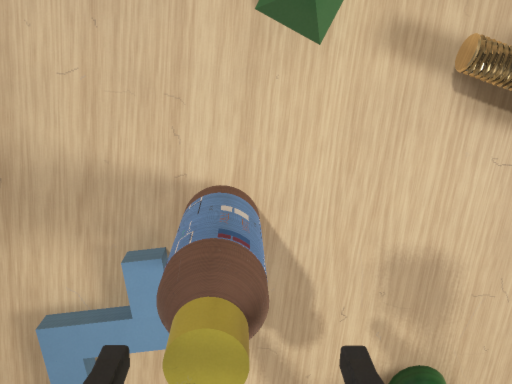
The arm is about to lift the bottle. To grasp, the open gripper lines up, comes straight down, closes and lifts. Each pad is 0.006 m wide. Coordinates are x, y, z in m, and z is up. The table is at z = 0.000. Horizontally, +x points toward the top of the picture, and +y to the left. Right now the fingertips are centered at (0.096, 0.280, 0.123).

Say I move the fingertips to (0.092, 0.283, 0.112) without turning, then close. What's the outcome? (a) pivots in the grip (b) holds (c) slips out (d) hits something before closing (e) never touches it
b
